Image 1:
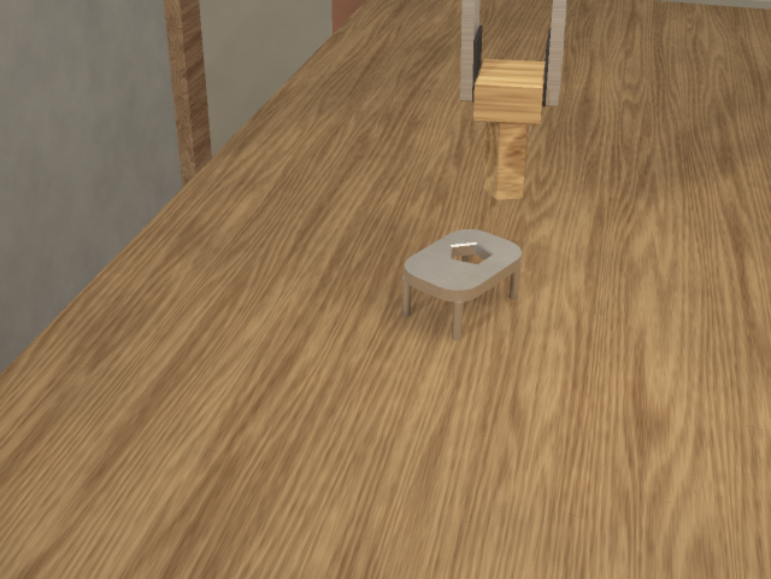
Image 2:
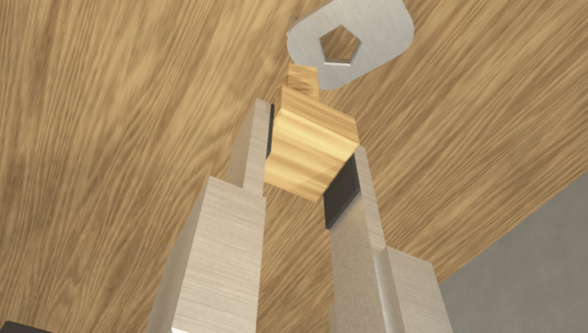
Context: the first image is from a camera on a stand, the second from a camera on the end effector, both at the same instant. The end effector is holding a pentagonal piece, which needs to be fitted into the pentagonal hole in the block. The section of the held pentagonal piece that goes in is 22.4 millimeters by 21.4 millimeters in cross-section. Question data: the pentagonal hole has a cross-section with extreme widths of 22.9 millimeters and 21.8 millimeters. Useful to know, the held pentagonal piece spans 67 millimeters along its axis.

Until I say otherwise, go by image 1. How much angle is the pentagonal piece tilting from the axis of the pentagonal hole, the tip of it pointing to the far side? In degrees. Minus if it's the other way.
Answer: +3

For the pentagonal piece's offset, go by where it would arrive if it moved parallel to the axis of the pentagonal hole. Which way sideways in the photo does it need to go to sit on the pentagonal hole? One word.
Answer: left

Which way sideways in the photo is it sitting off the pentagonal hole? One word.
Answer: right

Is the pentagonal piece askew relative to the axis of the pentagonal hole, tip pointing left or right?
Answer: right

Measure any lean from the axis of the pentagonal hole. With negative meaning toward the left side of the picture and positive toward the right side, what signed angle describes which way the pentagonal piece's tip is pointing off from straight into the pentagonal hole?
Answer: +2°

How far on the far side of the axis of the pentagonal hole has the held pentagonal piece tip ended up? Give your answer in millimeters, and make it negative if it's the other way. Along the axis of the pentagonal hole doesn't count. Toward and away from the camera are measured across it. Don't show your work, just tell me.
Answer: +12.4

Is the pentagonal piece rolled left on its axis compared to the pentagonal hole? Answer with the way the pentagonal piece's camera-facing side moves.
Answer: no
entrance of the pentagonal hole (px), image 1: (469, 252)
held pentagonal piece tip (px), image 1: (505, 190)
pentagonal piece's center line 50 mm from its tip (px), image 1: (510, 103)
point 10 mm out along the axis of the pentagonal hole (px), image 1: (471, 236)
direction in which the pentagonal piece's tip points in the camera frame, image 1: [0.03, 0.83, 0.56]
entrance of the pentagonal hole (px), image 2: (339, 47)
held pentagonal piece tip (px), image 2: (299, 82)
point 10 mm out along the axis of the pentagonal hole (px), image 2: (339, 55)
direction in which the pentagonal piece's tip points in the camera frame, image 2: [0.00, -0.59, 0.81]
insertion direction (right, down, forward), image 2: [0.06, -0.62, 0.78]
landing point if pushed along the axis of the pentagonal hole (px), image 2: (302, 54)
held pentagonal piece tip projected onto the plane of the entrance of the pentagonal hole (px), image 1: (500, 244)
